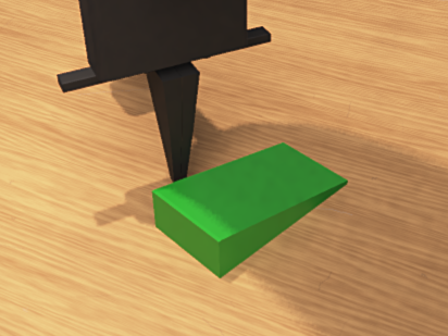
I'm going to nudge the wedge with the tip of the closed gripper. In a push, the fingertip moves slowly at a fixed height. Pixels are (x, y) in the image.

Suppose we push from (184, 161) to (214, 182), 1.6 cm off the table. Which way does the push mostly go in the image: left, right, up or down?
right

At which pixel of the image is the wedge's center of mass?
(237, 204)

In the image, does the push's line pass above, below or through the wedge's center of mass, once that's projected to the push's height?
Through it

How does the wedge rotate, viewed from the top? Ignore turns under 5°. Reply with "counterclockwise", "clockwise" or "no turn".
no turn
